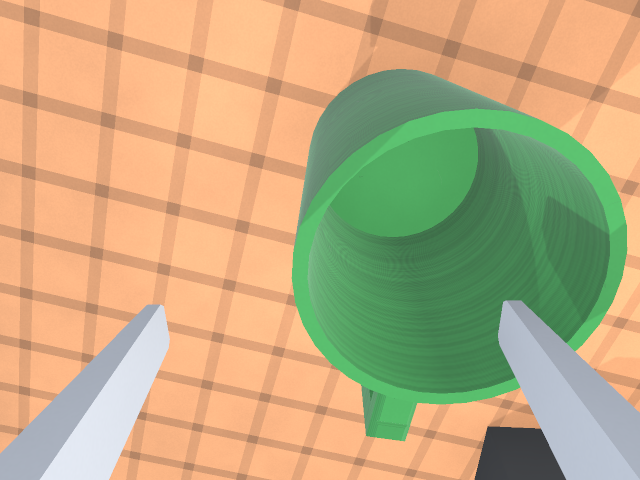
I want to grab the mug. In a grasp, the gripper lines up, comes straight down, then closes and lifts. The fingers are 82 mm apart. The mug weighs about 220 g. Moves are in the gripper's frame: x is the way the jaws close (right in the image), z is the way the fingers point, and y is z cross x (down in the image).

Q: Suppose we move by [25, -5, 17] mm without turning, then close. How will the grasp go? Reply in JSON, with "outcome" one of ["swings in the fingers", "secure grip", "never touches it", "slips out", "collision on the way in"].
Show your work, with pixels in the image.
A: Open fingertips: [273, 272] and [575, 268]
Their height above the table: 77 mm
Way in: clear.
The fingers overlap it by 23 mm from their tips.
Width at the pads: 70 mm
Once gripped, the pads press on it about 10° from head-on.
Weight: about 220 g
Center of mass: [408, 213], 4 mm horizontally from the middle of where it's gripped
The pads can hold that.
Answer: {"outcome": "secure grip"}
